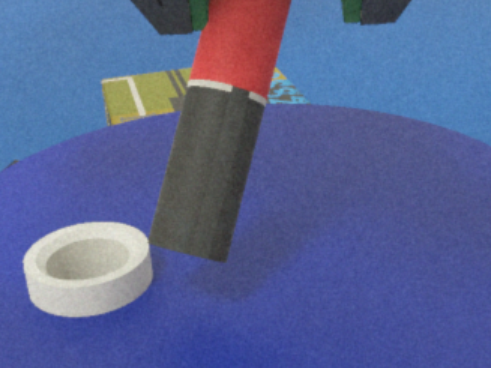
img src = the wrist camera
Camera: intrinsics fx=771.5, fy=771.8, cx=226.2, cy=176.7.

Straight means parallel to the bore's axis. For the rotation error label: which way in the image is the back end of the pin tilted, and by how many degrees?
Right, 22°

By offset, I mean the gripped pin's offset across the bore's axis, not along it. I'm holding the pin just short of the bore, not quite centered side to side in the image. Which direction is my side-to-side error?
Rightward.

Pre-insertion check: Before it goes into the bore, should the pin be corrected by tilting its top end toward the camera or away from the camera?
Its top end should be tilted 27° toward the camera.

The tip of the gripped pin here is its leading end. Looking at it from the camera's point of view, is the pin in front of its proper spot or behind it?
front

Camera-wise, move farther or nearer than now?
Farther
